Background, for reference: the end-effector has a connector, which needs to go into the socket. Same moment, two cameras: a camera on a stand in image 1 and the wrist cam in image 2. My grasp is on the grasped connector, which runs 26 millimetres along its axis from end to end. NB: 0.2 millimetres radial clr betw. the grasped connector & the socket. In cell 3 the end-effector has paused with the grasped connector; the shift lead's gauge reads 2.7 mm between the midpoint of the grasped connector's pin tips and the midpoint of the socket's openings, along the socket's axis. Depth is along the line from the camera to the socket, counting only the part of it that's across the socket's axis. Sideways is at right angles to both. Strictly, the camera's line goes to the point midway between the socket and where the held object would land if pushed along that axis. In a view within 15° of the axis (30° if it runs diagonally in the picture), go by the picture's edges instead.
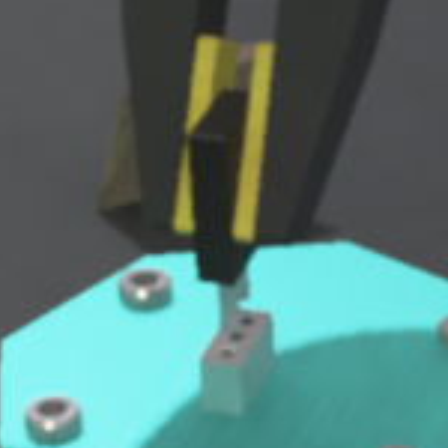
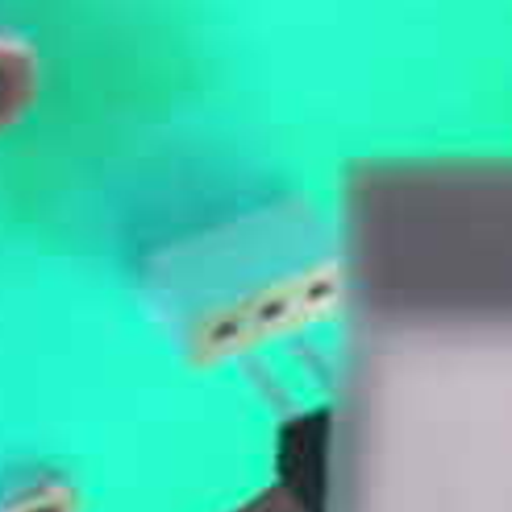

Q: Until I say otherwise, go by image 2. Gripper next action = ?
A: It's lined up and straight, so push it straight in.
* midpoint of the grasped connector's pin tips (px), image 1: [235, 314]
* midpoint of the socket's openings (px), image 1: [236, 335]
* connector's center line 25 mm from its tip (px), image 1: [223, 118]
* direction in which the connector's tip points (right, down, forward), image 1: [0.05, 0.91, 0.42]
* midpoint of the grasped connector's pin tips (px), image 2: [294, 339]
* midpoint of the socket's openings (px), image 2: [273, 312]
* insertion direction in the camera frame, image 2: [-0.50, -0.48, 0.72]
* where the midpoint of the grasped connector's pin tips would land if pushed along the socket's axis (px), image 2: [273, 312]
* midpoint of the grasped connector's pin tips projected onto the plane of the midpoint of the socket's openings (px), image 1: [236, 335]
